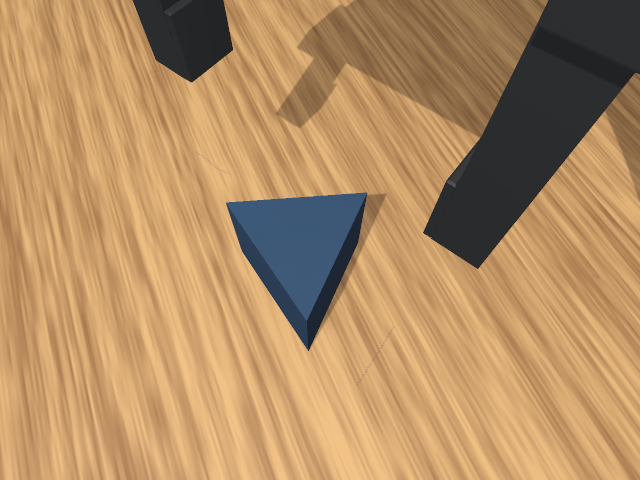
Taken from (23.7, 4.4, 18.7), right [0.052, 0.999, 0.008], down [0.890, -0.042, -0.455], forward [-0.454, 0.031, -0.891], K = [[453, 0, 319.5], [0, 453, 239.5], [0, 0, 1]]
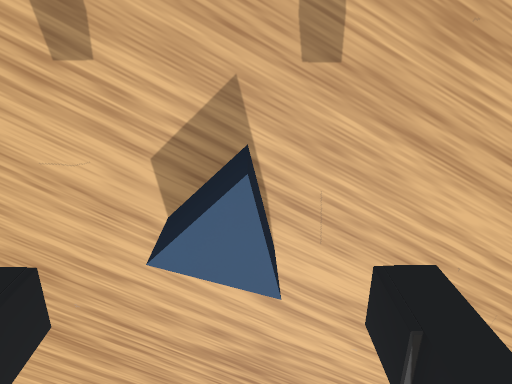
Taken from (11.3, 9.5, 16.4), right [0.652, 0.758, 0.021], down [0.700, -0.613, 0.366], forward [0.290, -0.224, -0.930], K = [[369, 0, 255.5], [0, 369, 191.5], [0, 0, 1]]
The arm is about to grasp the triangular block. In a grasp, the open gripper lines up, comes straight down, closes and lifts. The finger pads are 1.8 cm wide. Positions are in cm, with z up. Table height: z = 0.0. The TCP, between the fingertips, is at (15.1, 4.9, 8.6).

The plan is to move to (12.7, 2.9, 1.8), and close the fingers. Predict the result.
A finger hits the triangular block on the way in.

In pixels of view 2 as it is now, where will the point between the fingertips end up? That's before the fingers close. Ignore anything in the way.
(150, 184)

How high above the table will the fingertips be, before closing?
1.8 cm

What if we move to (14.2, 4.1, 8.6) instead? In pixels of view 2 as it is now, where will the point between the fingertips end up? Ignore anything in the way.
(163, 289)

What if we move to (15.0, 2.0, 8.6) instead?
(127, 352)

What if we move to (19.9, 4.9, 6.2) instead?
(308, 336)

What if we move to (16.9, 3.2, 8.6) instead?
(208, 368)

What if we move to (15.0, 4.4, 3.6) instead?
(211, 218)

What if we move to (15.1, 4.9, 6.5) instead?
(215, 254)
